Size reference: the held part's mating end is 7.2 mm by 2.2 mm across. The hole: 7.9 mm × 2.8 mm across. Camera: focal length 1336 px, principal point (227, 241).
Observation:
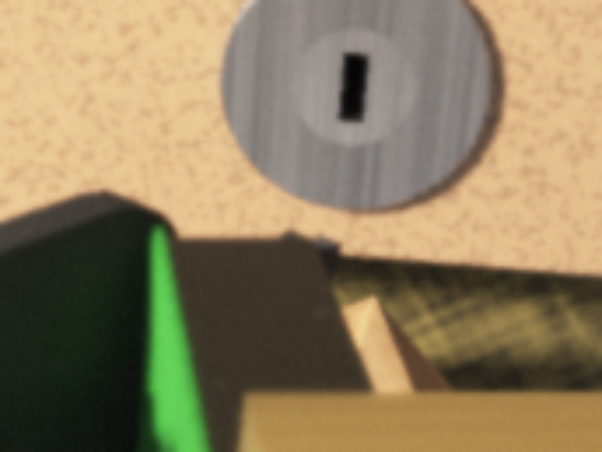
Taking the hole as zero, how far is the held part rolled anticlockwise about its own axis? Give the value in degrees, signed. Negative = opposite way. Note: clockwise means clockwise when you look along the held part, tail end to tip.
-2
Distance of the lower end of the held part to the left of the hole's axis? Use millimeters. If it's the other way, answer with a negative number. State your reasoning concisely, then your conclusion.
Tip at (329, 251), hole at (353, 88)
Gap along the axis ≈ 40.6 mm
Pushed straight in, it lands at (345, 87)
Its miss has a component of 8.2 px to the left
Scale that way ≈ 9.28 px/mm
Offset = 8.2 / 9.28 = 0.9 mm
Answer: 0.9
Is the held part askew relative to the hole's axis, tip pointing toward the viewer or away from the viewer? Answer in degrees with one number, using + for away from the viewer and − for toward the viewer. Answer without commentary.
3
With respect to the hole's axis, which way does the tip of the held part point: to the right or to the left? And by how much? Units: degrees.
33 degrees right
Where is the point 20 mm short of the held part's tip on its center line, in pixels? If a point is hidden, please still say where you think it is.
(163, 331)
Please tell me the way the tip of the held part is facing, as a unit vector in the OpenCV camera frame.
[0.64, -0.28, 0.72]
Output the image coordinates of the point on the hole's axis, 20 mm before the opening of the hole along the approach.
(348, 157)
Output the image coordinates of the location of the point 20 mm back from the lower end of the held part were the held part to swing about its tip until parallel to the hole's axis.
(317, 380)
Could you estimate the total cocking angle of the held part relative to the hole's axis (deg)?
34
